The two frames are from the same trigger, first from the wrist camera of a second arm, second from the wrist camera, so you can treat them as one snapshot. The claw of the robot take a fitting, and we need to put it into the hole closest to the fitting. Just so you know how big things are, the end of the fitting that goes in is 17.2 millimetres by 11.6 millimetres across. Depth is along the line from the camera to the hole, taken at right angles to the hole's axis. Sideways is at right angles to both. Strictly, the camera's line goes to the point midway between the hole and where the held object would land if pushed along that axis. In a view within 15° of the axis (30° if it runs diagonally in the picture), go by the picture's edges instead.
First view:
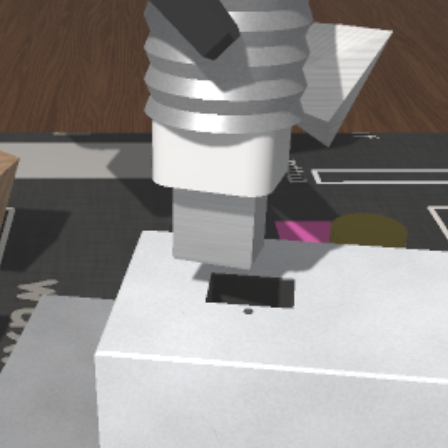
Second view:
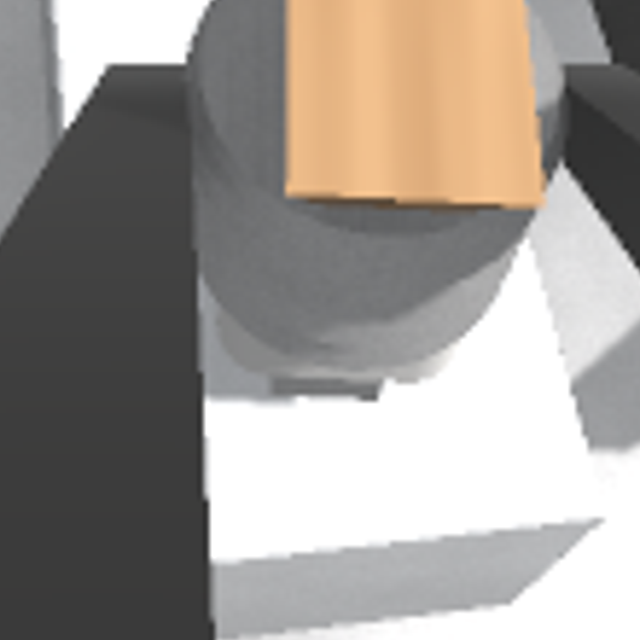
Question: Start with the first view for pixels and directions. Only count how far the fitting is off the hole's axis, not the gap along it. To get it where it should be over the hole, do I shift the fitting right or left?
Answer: right

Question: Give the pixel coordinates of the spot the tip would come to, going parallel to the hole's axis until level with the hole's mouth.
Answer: x=217, y=287

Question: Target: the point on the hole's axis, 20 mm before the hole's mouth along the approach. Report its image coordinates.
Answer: x=256, y=205

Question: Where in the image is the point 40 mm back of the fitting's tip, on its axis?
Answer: x=226, y=60

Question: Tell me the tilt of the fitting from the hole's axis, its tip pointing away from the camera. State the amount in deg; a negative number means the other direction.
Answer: -4

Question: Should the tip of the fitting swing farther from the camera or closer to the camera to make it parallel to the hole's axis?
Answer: farther

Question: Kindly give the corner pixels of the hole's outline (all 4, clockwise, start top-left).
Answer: x=213, y=273, x=293, y=279, x=291, y=307, x=207, y=301

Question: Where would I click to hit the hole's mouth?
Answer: x=251, y=290

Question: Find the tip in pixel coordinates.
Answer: x=218, y=254

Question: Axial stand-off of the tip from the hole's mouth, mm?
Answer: 8 mm

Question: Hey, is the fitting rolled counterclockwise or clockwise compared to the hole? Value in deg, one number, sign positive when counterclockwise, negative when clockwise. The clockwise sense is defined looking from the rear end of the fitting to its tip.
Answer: -10

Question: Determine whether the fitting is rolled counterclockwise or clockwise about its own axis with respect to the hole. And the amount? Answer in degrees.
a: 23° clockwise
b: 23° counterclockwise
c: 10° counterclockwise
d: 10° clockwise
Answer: d

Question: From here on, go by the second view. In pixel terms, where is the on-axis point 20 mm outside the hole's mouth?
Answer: x=323, y=215

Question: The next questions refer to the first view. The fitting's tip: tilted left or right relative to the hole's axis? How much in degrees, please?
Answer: 0°

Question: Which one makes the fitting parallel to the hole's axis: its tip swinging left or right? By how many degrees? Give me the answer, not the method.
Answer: 0°

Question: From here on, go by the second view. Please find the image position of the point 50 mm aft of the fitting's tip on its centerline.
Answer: x=370, y=106

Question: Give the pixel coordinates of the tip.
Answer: x=322, y=322

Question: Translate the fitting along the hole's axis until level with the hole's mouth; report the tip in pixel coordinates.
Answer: x=312, y=349

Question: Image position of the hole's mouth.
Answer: x=299, y=287

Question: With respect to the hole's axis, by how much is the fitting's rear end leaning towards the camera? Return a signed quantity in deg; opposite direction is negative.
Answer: +2

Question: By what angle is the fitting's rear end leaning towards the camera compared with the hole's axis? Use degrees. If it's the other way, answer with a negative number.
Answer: +2
